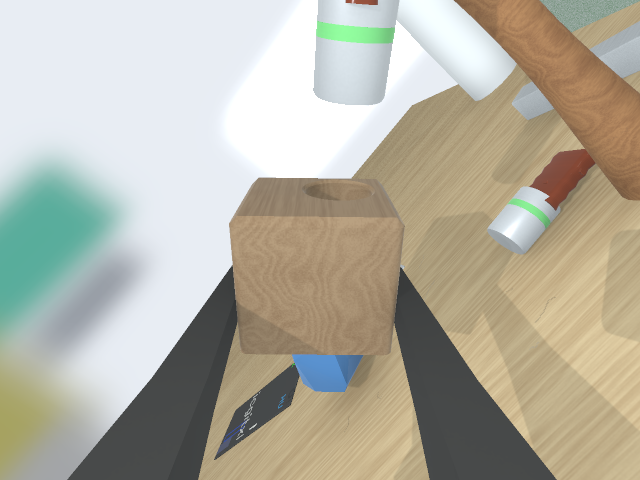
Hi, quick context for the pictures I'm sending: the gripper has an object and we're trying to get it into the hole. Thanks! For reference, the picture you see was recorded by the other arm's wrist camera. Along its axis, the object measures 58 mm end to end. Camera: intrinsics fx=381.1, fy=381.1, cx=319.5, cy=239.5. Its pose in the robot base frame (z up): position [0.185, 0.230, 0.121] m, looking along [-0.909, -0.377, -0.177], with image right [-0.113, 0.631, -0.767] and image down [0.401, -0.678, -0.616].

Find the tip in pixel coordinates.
(348,96)

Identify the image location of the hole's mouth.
(338,189)

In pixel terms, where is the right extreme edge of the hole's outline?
(372,190)

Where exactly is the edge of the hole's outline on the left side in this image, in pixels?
(305,188)

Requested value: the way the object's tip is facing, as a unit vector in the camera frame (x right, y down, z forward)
[-0.07, 0.83, 0.55]

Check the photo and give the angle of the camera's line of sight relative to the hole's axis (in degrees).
74

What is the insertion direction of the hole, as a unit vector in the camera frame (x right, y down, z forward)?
[-0.01, 0.91, 0.41]

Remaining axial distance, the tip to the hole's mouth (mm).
31.0 mm

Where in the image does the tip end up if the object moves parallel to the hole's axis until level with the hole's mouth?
(344,192)

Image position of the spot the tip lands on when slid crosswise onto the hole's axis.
(341,95)

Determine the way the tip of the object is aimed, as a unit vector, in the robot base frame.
[-0.16, -0.81, -0.56]

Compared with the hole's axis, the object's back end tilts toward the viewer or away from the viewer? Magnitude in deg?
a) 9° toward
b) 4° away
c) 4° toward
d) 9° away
a

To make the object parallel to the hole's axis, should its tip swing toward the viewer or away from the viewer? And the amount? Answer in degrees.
9° toward

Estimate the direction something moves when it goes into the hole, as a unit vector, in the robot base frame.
[0.00, -0.78, -0.62]

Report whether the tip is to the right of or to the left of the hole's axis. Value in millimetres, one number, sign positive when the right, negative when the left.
+2.1

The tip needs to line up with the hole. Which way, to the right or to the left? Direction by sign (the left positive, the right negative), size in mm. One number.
+2.1

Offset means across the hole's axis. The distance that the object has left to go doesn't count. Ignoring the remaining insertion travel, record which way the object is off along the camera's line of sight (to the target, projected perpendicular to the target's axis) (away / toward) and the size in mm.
Toward, 3.9 mm

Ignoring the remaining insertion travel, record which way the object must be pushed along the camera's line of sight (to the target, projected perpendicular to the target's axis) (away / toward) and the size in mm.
Away, 3.9 mm

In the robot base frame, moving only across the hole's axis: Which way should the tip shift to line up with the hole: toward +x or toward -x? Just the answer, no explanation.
-x
